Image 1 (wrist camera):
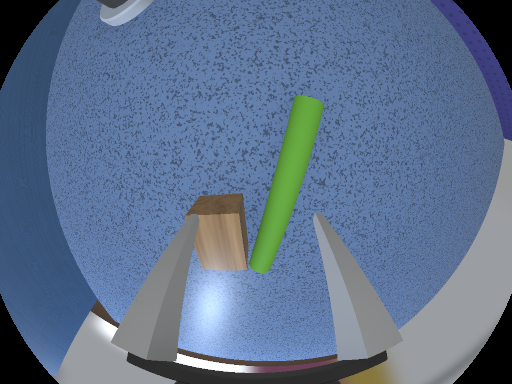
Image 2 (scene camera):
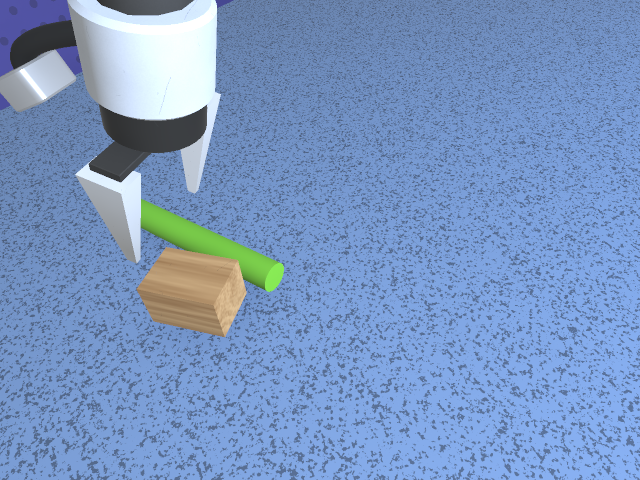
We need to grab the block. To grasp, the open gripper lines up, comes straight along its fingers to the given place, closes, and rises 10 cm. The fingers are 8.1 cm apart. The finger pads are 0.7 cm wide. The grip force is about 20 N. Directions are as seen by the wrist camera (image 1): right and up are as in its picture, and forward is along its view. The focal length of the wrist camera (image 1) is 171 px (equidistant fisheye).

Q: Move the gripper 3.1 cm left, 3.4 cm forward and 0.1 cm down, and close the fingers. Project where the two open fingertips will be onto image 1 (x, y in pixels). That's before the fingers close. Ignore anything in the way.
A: (179, 212) and (266, 213)

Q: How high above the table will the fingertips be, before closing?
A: 2.4 cm

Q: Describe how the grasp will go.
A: It's held firmly, and lifts cleanly.

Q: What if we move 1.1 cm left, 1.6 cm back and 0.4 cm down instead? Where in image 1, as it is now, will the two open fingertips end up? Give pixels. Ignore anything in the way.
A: (175, 226) and (305, 227)

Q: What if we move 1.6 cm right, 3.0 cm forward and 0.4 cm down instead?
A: (227, 216) and (319, 215)

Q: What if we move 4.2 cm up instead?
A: (198, 157) and (313, 156)

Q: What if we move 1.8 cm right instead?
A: (223, 217) and (336, 215)

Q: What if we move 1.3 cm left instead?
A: (181, 216) and (296, 216)

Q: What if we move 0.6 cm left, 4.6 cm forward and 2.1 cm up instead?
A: (207, 188) and (292, 188)

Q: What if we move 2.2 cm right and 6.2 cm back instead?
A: (200, 245) and (403, 232)

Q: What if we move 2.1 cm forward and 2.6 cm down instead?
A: (207, 243) and (304, 242)
